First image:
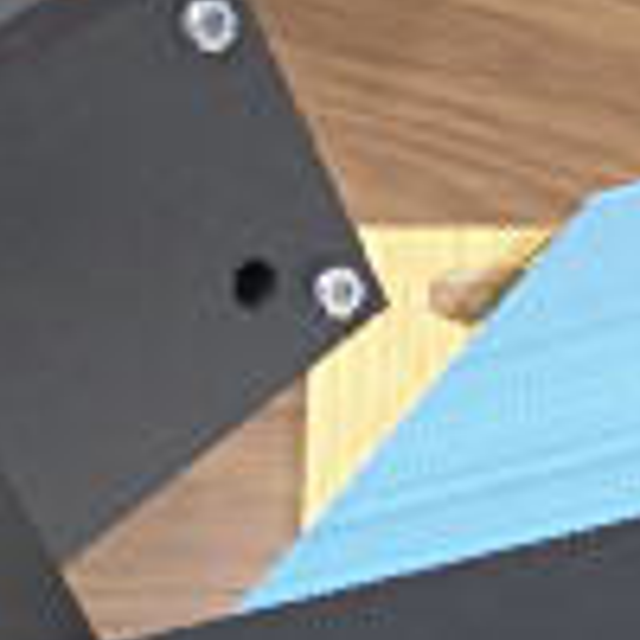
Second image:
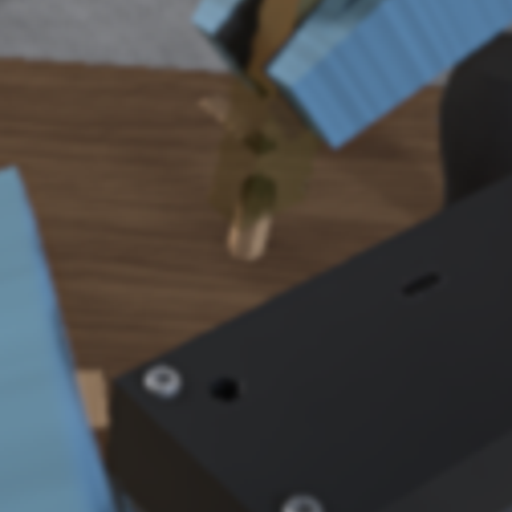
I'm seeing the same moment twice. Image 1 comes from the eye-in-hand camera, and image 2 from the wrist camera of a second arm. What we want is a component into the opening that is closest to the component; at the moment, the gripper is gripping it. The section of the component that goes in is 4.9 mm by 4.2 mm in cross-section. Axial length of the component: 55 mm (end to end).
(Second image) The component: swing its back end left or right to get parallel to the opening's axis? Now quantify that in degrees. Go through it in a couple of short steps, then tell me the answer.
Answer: Tip at [245, 249]
30 mm back along its center line: [283, 87]
If it were straight, that would be at [270, 78]
The difference has a component of 13.7 px right
At about 7.74 px/mm, that's 13.7 / 7.74 = 1.8 mm
Its back end leans asin(1.8 / 30) = 3° that way, so its tip points left
Answer: left, 3°
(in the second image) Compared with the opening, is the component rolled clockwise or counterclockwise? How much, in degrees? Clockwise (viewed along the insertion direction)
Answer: Hard to tell from this view: somewhere between 10° clockwise and 21° counterclockwise. I'd look again from closer, or from another side.
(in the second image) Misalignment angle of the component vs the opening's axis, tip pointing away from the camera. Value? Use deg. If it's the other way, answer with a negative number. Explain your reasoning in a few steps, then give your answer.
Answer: Tip at [245, 249]
30 mm back along its center line: [283, 87]
If it were straight, that would be at [270, 78]
The difference has a component of 7.1 px towards the camera
At about 4.4 px/mm, that's 7.1 / 4.4 = 1.6 mm
Its back end leans asin(1.6 / 30) = 3° that way, so its tip points away from the camera
Answer: 3
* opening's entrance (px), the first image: [255, 283]
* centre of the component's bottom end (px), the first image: [447, 294]
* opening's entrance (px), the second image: [225, 388]
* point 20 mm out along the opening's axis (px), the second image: [239, 293]
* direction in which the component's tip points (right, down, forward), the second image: [-0.05, 0.72, 0.69]
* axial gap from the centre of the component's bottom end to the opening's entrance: 29.4 mm
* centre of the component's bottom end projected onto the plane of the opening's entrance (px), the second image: [223, 393]
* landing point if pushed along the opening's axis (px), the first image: [259, 273]
